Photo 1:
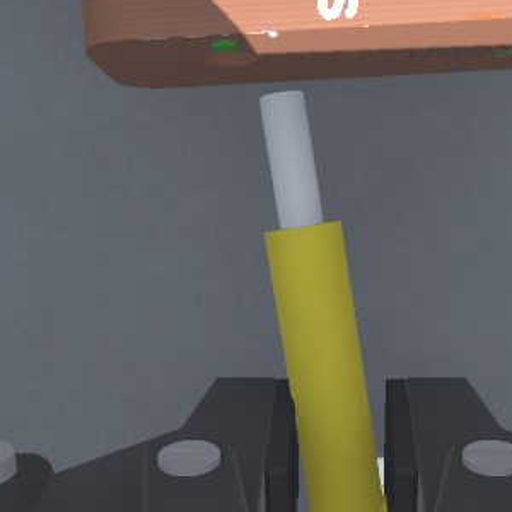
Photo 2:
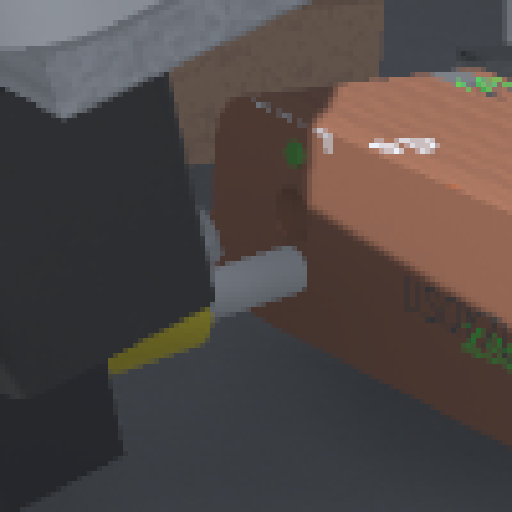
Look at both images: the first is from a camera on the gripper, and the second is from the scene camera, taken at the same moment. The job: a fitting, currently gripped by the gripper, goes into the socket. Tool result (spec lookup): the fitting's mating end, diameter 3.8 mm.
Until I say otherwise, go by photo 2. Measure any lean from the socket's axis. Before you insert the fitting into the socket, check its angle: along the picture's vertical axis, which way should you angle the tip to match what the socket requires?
Down

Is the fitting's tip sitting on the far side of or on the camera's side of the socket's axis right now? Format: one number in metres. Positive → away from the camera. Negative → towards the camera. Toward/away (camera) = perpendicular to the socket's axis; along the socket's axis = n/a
-0.0024

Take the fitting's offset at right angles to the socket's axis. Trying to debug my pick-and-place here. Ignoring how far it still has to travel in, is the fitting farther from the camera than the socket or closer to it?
Closer

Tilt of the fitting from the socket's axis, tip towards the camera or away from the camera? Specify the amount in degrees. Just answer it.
3° away

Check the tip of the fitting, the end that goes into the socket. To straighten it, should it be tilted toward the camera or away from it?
Toward the camera
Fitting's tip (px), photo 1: (280, 94)
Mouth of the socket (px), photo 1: (231, 59)
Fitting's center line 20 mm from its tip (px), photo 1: (317, 323)
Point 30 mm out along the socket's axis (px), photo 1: (254, 419)
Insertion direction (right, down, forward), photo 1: [-0.05, -0.99, -0.09]
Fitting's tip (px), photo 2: (292, 269)
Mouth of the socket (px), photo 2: (292, 215)
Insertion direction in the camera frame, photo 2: [0.79, -0.19, 0.59]
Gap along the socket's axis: 0.0025 m
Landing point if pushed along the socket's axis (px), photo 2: (317, 265)
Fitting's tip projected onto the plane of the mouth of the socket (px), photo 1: (279, 65)

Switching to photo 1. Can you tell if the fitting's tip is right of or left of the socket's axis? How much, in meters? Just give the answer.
0.0040 m right

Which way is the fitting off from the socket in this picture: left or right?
right

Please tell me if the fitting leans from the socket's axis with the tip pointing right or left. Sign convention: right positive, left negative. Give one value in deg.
-6

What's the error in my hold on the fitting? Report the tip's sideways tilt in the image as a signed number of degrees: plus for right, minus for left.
-6°
